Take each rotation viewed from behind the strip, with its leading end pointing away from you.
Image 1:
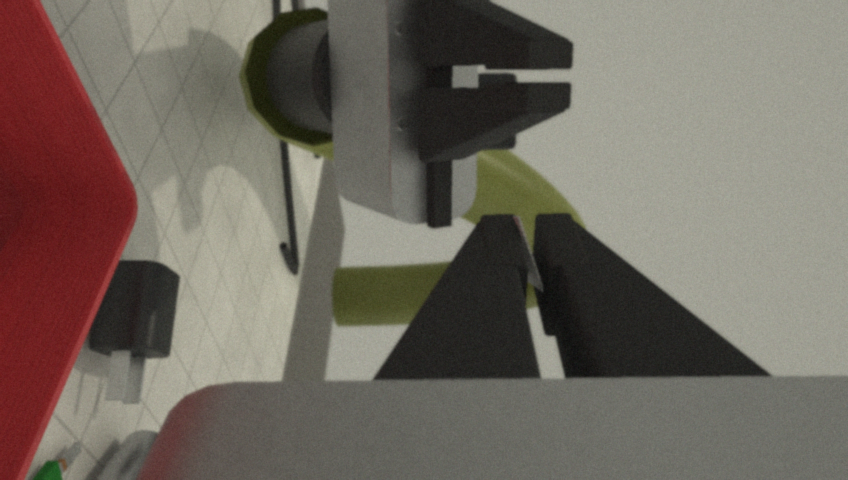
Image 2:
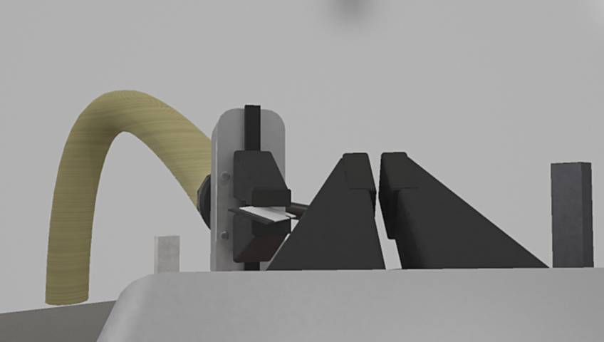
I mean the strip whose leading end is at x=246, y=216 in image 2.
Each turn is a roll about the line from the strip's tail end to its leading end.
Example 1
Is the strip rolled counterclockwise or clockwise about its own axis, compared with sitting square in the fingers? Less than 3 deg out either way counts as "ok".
counterclockwise
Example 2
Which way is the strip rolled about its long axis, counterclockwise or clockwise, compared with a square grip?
counterclockwise
